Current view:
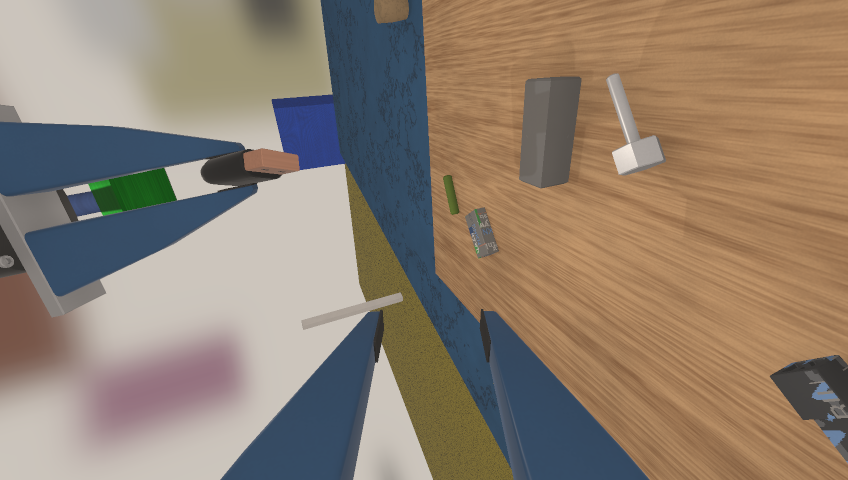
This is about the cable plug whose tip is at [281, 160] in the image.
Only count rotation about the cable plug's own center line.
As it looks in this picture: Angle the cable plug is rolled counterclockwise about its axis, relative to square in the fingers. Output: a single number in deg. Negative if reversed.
-15

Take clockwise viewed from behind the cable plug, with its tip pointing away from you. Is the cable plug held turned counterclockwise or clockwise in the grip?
Counterclockwise

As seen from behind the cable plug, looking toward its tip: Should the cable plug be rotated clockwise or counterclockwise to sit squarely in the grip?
Clockwise

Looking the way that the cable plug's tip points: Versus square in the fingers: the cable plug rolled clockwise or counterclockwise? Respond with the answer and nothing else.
Counterclockwise
